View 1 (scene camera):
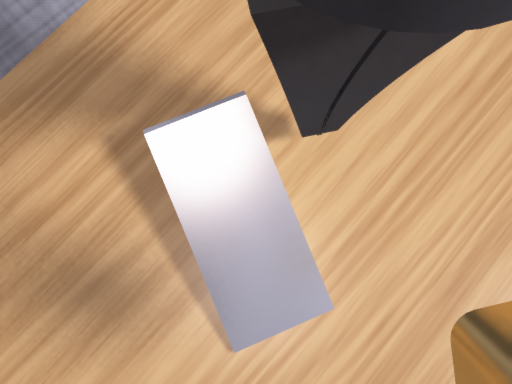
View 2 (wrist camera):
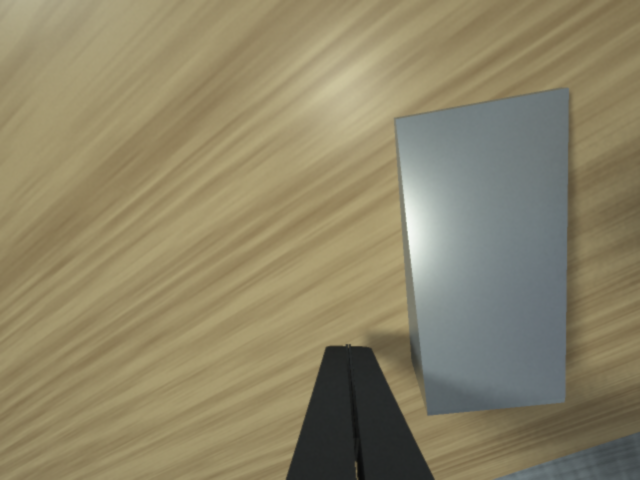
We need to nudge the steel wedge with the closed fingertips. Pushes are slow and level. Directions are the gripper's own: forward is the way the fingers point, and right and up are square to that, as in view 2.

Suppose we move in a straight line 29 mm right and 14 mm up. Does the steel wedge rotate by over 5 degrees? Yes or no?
No
